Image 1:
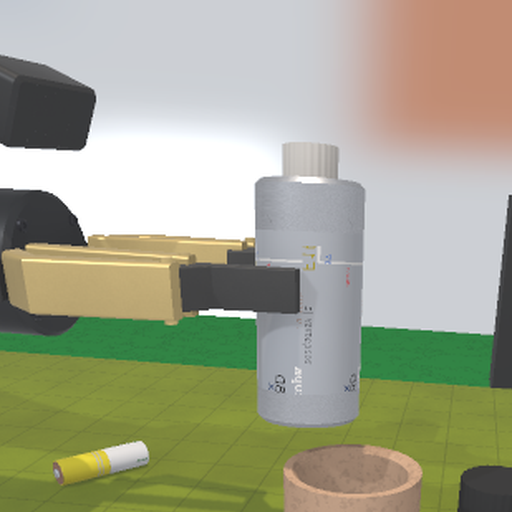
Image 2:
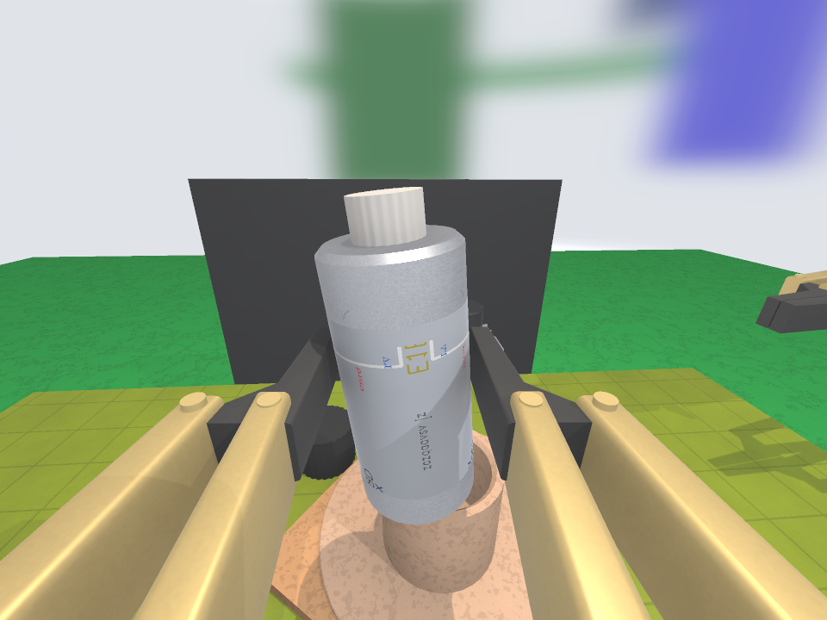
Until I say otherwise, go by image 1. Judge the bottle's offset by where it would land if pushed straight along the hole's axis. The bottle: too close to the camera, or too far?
Too far
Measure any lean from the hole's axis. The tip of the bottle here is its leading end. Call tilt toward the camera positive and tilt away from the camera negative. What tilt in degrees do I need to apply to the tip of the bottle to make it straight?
-6.0°
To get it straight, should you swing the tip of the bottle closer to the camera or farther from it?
farther
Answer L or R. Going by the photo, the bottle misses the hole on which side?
L
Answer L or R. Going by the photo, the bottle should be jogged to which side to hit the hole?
R
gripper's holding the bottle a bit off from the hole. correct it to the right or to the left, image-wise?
to the right
